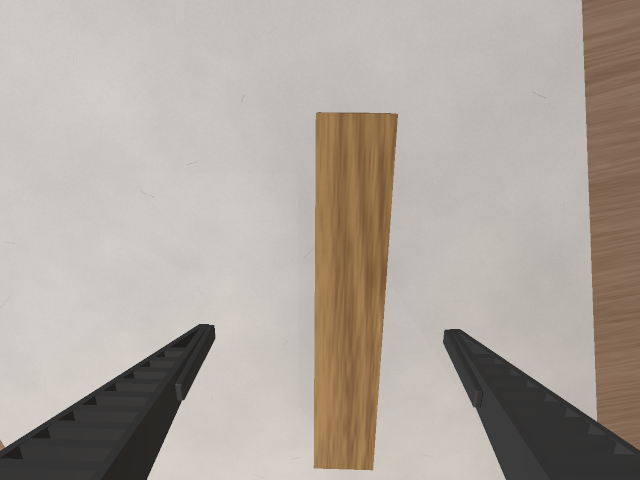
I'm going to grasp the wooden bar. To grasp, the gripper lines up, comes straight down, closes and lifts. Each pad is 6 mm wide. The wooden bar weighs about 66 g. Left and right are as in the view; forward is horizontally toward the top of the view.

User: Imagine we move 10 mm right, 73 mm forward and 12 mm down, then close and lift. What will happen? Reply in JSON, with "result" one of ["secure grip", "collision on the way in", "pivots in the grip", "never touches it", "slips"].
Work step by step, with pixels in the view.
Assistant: Open fingertips: (234, 141) and (482, 143)
Their height above the table: 16 mm
Way in: clear.
The fingers overlap it by 10 mm from their tips.
Width at the pads: 26 mm
Once gripped, the pads press on it head-on.
Weight: about 66 g
Center of mass: (347, 304), 67 mm horizontally from the middle of where it's gripped
The pads can hold that.
Answer: {"result": "secure grip"}
